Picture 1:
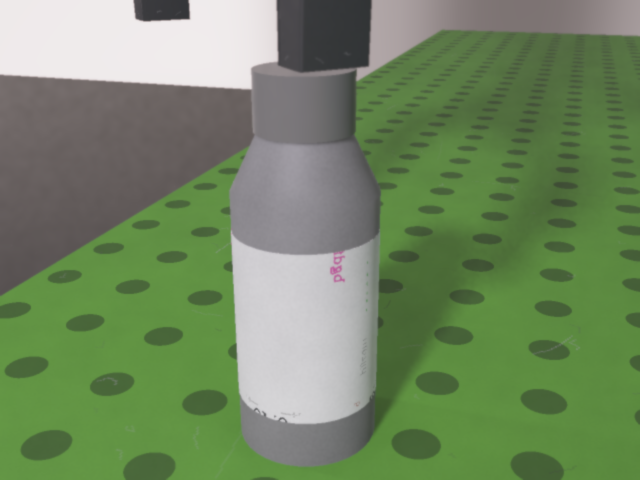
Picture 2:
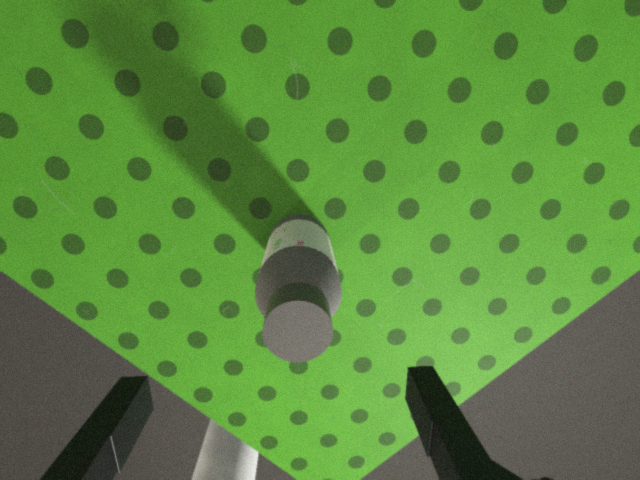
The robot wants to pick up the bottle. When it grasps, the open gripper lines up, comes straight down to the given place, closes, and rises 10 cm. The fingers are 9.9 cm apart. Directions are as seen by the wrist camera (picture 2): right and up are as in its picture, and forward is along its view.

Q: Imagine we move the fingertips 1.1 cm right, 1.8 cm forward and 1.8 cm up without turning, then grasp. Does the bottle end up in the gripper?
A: Yes.

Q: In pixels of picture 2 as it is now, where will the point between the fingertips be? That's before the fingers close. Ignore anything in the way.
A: [311, 328]

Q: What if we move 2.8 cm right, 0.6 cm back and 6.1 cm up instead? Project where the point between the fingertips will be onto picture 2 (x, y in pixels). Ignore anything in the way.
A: [354, 230]

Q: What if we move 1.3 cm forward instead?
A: [284, 375]
